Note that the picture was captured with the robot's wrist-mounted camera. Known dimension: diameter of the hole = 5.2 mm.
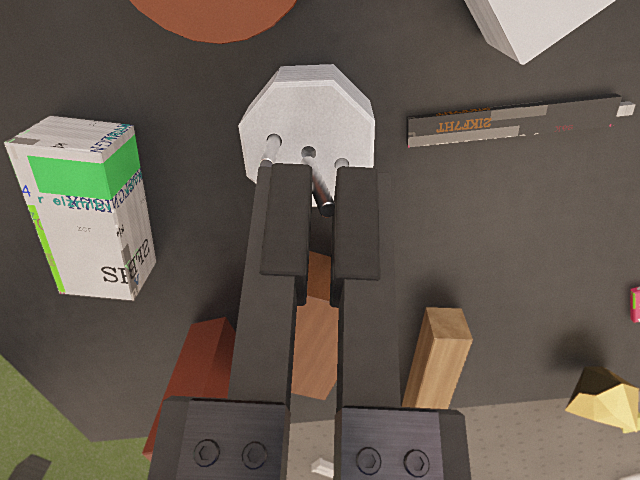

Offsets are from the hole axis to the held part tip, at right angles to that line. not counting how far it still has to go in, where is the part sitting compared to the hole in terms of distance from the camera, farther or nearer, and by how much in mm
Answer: nearer, 5.0 mm
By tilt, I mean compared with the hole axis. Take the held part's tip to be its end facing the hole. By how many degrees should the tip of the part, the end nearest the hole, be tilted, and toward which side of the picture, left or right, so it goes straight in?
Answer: 14° to the right
